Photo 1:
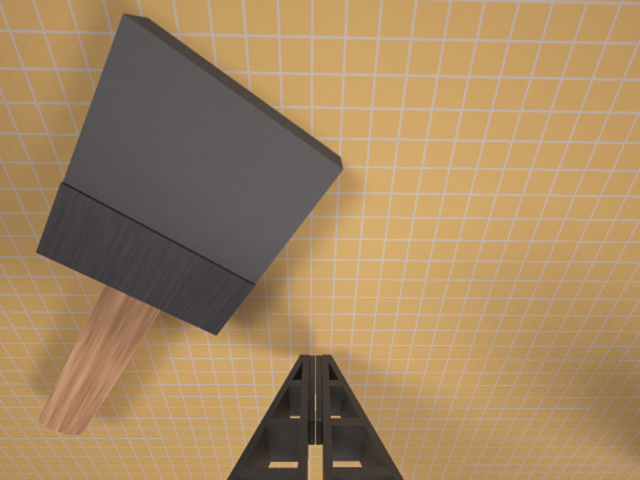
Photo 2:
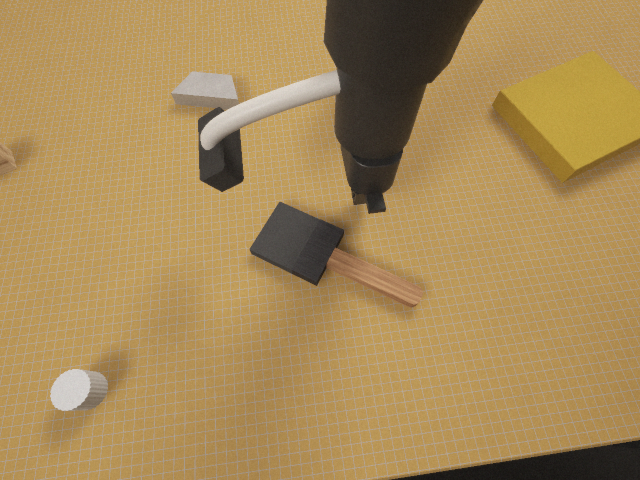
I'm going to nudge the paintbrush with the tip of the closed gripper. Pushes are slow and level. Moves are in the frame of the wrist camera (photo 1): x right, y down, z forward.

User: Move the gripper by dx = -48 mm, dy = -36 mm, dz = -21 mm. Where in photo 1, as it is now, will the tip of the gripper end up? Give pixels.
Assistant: (167, 281)

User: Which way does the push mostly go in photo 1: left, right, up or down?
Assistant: left

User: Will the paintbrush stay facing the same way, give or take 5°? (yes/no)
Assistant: yes
